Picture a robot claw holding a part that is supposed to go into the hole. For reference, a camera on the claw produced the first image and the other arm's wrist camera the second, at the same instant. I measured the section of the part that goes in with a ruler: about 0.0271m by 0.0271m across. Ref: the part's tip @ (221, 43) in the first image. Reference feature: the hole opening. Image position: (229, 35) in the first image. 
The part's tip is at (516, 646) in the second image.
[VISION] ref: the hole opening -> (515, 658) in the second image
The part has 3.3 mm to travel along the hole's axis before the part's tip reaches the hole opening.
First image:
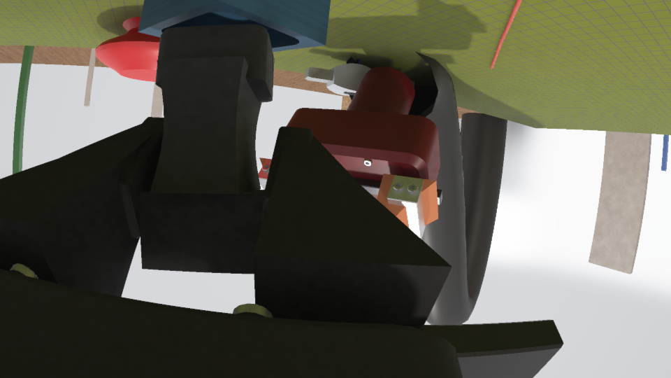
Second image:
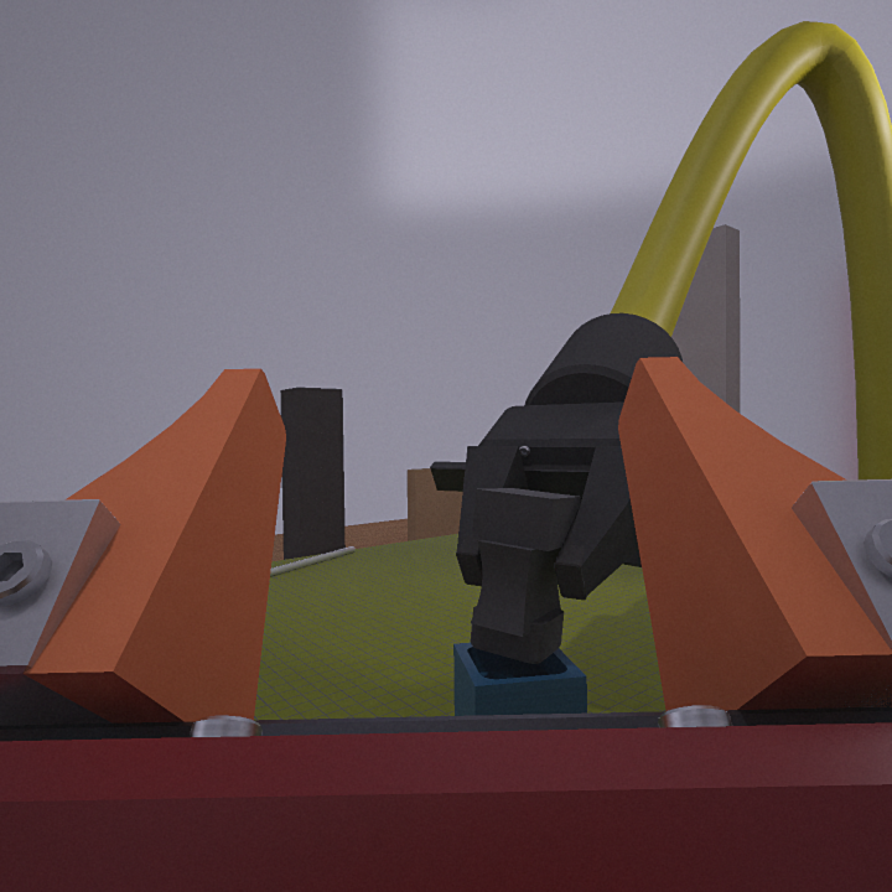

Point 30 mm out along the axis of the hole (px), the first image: (216, 143)
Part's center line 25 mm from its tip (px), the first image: (216, 136)
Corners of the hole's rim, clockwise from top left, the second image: (464, 646), (542, 640), (572, 672), (483, 680)
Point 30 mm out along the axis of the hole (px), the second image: (514, 575)
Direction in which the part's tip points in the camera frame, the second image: [-0.09, 1.00, -0.01]
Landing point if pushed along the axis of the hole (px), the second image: (516, 655)
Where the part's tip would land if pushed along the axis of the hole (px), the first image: (223, 32)
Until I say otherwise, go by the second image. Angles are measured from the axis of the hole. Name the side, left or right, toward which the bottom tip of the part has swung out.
left
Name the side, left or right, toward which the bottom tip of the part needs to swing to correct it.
right
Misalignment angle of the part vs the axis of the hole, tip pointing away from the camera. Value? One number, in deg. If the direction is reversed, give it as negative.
-2
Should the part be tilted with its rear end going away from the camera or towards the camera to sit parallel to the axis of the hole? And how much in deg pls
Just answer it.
2° towards
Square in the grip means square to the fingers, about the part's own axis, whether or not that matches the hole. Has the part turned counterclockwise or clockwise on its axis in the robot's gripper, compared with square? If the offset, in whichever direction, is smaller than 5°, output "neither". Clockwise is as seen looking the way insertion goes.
neither
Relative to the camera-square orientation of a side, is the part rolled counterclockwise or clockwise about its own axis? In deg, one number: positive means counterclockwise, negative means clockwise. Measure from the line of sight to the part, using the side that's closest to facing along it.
-21
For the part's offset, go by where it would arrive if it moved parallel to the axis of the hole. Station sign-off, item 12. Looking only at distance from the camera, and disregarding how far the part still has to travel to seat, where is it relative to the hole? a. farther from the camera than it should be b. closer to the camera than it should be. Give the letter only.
a
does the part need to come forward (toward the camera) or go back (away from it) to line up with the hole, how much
forward, 3.4 mm
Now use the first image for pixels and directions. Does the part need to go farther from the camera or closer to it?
Farther from the camera, by 2.9 mm.
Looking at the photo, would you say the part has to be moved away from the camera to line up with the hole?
Yes
